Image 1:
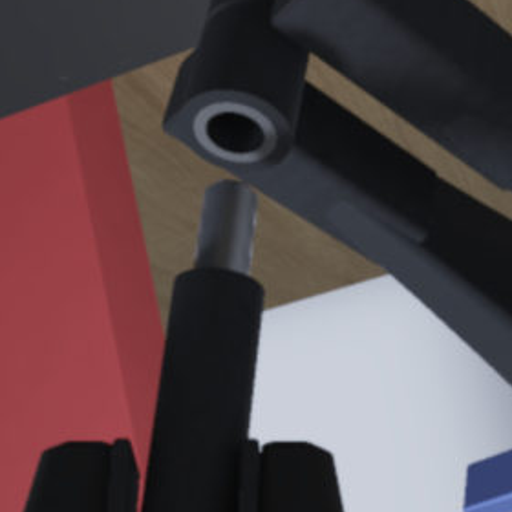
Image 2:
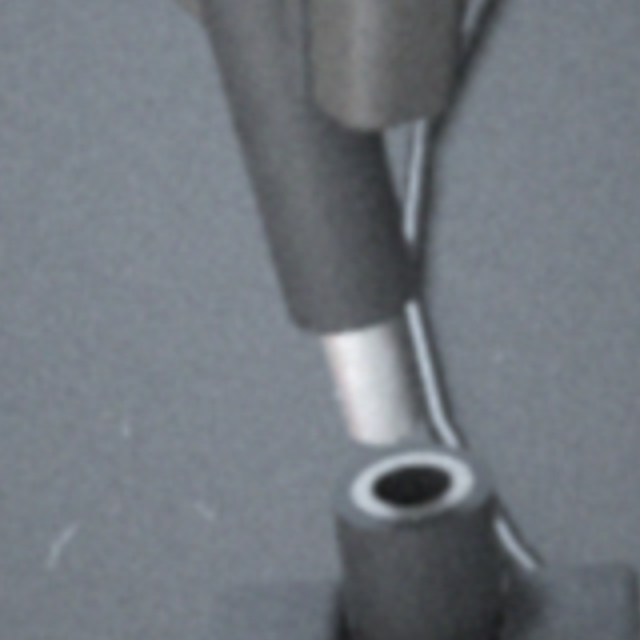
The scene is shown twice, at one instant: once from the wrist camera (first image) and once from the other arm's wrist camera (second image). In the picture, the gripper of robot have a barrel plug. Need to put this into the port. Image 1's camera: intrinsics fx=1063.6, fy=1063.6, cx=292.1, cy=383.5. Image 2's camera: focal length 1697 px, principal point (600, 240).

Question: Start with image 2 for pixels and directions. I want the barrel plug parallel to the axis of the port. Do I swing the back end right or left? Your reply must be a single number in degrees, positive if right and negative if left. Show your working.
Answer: Leading end at (387, 426)
30 mm back along its center line: (285, 37)
If it were straight, that would be at (334, 10)
The difference has a component of 51.2 px left
At about 16.44 px/mm, that's 51.2 / 16.44 = 3.1 mm
Its back end leans asin(3.1 / 30) = 6° that way, so its leading end points right
Answer: 6
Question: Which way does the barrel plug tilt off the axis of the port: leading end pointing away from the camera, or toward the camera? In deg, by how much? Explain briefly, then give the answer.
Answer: If it were straight, the barrel plug would be seen about 61° from end-on
It's seen about 54° from end-on
Its back end leans 61 - 54 = 7° toward the camera, so its leading end points away from the camera
Answer: away, 7°
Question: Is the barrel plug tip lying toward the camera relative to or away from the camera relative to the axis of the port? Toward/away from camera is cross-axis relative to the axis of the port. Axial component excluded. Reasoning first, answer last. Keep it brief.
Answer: Image 2: leading end at (387, 426), port at (412, 485)
Image 1: leading end at (232, 189), port at (235, 133)
Let g be the gap along the axis, d the offset away from image 2's camera, and s the offset to the right in image 2
s ≈ -1.2 mm
In image 2 it looks 4.3 mm out along the axis: 0.85 g + 0.52 d = 4.3
In image 1 it looks 1.0 mm across the axis (right is positive): -0.96 d + 0.28 s = 1.0
Solving: g = 5.9 mm, d = -1.4 mm
Answer: toward
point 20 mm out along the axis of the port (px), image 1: (196, 295)
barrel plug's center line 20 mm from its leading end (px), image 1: (208, 375)
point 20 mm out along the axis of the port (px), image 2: (381, 230)
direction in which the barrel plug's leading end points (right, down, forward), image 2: [0.14, 0.84, 0.52]
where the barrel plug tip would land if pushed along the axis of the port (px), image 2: (396, 498)
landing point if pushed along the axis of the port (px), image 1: (242, 145)
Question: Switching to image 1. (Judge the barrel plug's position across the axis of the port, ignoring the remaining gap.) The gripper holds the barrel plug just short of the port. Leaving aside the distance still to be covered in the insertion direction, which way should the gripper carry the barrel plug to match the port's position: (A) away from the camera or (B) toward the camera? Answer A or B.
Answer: B
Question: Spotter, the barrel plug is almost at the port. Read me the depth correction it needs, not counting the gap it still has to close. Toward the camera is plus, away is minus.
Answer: +1.6 mm
